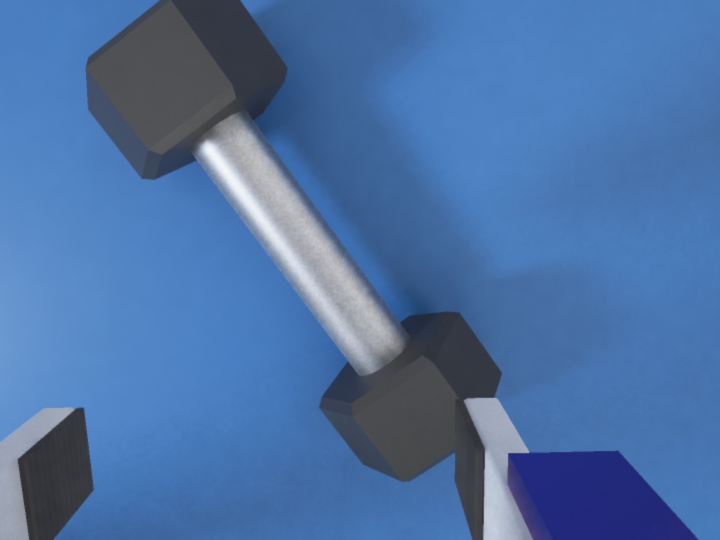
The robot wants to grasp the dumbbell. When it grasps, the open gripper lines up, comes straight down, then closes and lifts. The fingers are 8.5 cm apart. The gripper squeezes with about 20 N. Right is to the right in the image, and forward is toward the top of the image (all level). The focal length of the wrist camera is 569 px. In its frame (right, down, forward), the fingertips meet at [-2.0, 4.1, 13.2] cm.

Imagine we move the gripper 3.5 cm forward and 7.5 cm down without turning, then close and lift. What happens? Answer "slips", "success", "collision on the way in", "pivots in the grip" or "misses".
slips

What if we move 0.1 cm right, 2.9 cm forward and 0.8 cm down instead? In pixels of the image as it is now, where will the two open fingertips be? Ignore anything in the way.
[100, 317] and [458, 308]

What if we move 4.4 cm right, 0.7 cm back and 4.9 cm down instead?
[301, 393] and [566, 387]
